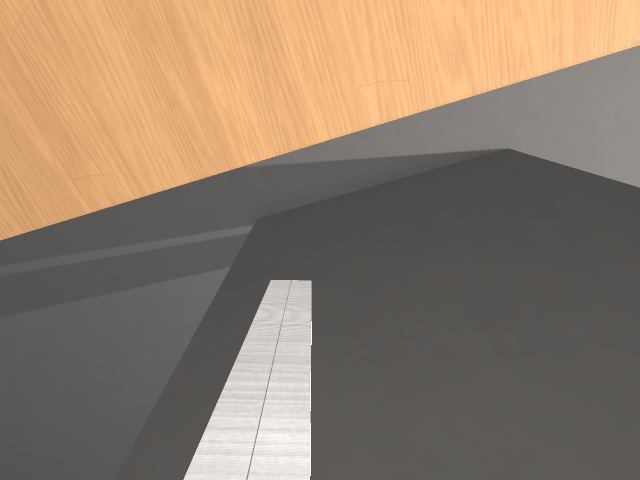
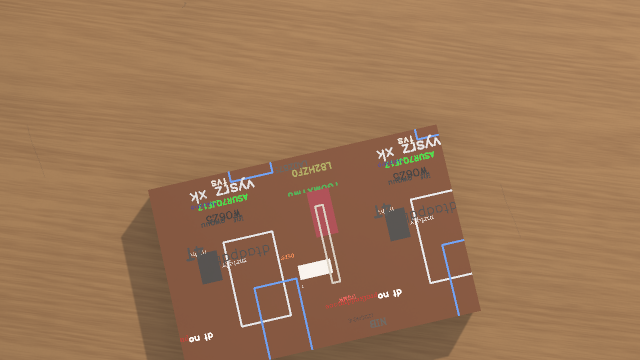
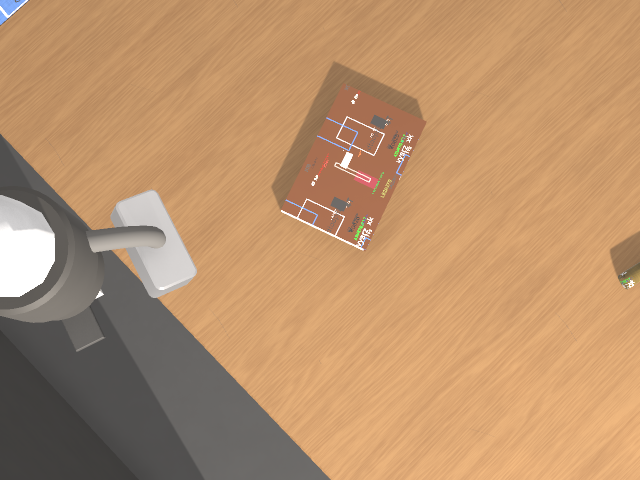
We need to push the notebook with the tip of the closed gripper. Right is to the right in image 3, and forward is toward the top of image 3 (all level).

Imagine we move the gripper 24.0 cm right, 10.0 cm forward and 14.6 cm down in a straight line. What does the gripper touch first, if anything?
Nothing
